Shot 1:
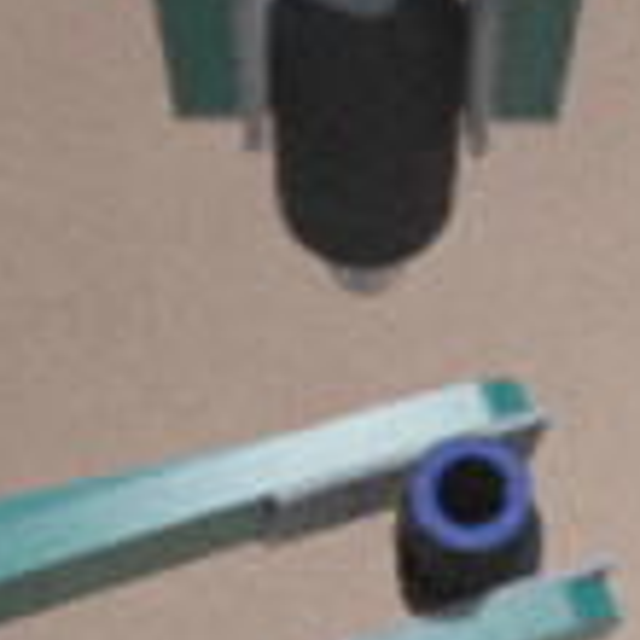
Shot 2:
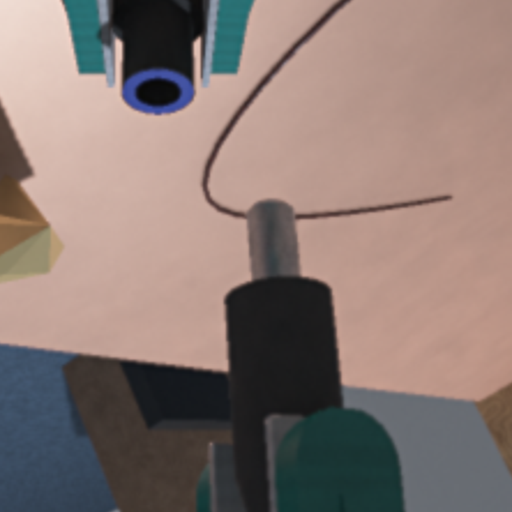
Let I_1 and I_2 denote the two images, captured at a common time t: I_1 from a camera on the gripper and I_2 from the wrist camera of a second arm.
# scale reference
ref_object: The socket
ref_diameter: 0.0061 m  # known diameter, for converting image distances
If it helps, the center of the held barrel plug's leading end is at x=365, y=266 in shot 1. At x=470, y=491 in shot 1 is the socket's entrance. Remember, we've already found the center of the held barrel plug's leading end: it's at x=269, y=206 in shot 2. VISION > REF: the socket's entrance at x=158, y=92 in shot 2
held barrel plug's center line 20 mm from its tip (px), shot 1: x=366, y=120
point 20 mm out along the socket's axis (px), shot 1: x=474, y=402
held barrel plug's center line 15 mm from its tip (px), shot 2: x=281, y=331
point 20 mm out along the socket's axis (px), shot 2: x=158, y=227
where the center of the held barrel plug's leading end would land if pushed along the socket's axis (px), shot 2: x=259, y=78
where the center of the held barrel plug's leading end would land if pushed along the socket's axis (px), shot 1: x=374, y=363
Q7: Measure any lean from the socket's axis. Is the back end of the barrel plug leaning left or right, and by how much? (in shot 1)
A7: Right, 2.4°
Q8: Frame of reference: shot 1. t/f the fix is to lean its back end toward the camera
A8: true
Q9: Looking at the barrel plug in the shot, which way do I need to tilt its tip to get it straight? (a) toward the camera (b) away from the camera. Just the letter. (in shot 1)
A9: b
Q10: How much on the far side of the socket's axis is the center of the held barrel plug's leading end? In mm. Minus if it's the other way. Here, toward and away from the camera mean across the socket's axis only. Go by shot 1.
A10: 10.8
